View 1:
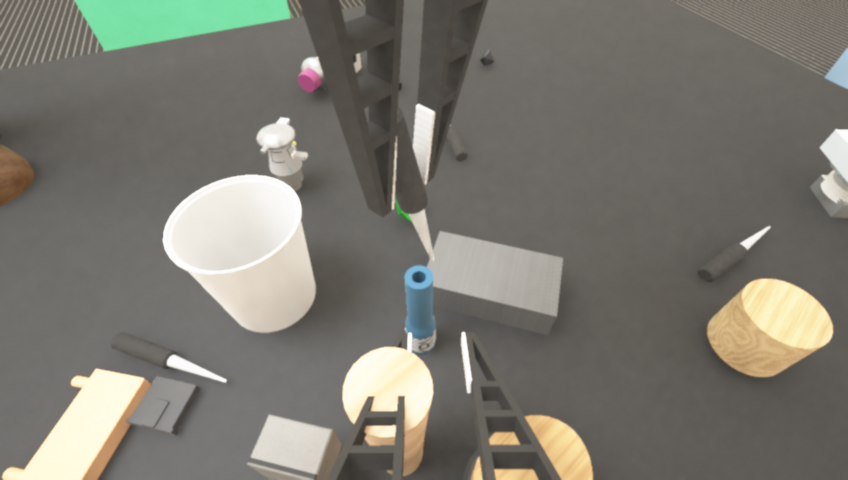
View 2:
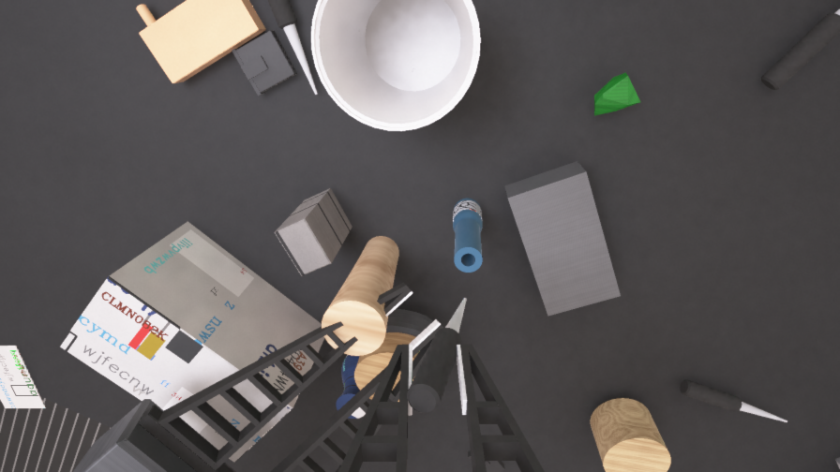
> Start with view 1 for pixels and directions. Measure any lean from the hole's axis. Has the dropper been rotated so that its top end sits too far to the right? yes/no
no
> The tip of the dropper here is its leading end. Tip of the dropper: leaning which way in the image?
Right
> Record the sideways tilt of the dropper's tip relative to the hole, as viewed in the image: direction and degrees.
Right, 10.7°
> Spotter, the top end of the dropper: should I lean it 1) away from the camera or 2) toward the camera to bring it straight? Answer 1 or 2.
1
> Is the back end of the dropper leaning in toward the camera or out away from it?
toward
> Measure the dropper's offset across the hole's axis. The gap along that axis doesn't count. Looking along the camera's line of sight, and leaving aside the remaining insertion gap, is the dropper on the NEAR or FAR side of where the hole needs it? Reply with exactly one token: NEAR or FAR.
NEAR
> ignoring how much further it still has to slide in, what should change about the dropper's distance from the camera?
make it farther
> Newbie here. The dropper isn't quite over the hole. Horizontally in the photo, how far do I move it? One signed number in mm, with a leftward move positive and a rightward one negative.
+6 mm
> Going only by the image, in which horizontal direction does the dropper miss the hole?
Rightward
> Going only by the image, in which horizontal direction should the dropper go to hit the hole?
Leftward
